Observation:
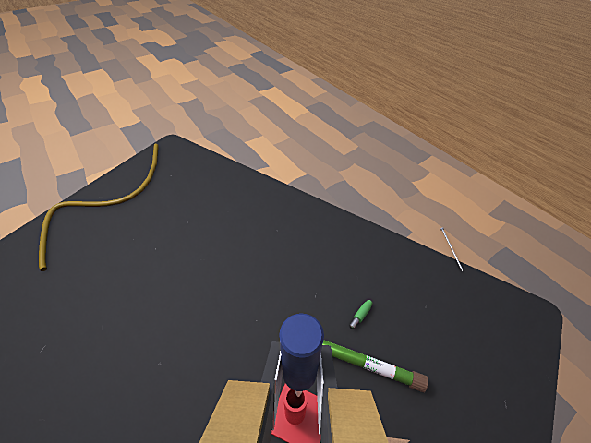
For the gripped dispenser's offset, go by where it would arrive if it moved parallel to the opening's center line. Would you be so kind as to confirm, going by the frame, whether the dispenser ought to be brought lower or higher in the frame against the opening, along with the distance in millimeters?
Higher, 1.5 mm
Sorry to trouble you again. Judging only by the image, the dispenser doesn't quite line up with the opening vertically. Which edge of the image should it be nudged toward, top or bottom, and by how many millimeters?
Top, 1.5 mm
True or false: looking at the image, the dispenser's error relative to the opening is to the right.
True
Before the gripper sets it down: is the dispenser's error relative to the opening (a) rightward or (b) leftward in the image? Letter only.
a
